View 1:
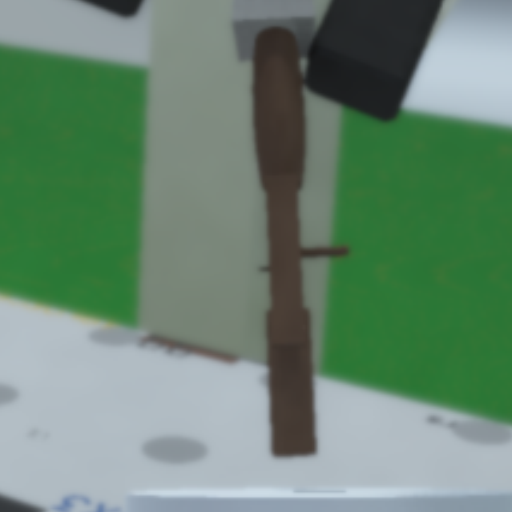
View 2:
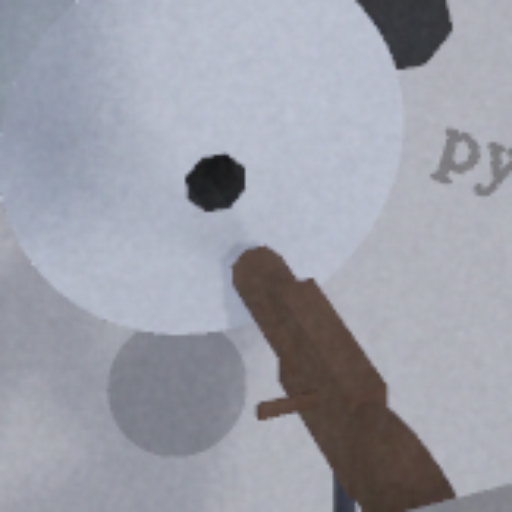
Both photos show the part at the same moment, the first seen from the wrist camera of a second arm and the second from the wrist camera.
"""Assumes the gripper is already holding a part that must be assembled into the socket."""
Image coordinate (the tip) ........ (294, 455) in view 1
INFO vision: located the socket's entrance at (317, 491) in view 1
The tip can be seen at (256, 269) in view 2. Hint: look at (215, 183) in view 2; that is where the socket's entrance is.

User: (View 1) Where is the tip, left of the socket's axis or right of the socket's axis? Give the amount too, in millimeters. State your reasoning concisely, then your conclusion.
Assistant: Tip at (294, 455), socket at (317, 491)
Gap along the axis ≈ 2.5 mm
Pushed straight in, it lands at (294, 489)
Its miss has a component of 23.2 px left
Scale that way ≈ 13.8 px/mm
Offset = 23.2 / 13.8 = 1.7 mm
So: 1.7 mm left

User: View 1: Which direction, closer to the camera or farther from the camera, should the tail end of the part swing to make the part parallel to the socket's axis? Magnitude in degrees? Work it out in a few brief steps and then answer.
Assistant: If it were straight, the part would be seen about 90° from end-on
It's seen about 94° from end-on
Its tail end leans 94 - 90 = 4° farther from the camera, so its tip points closer to the camera
So: 4 degrees closer

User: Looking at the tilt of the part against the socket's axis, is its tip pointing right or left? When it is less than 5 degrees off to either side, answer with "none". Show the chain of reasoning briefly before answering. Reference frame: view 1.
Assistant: Tip at (294, 455)
30 mm back along its center line: (277, 72)
If it were straight, that would be at (293, 63)
The difference has a component of 16.9 px left
At about 12.84 px/mm, that's 16.9 / 12.84 = 1.3 mm
Its tail end leans asin(1.3 / 30) = 2° that way, so its tip points right
So: none

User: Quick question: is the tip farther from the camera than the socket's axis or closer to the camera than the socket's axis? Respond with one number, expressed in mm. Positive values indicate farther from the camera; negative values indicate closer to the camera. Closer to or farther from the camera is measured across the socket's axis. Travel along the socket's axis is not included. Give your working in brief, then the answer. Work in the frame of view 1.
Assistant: View 1: tip at (294, 455), socket at (317, 491)
View 2: tip at (256, 269), socket at (215, 183)
Let g be the gap along the axis, d the offset away from view 1's camera, and s the offset to the right in view 1
s ≈ -1.7 mm
In view 1 it looks 2.6 mm out along the axis: 1.0 g + 0.02 d = 2.6
In view 2 it looks 6.2 mm out along the axis: 0.45 g + 0.81 d - 0.38 s = 6.2
Solving: g = 2.5 mm, d = 5.5 mm
So: 5.5
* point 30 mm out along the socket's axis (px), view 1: (316, 76)
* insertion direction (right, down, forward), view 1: [0.00, 0.99, -0.12]
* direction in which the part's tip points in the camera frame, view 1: [0.05, 0.98, -0.20]
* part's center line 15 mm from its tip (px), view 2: (334, 389)
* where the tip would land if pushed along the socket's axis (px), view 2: (246, 253)

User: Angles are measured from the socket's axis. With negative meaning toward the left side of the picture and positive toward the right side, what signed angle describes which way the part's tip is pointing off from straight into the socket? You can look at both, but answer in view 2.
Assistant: -3°

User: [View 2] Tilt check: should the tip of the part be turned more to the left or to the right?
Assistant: right
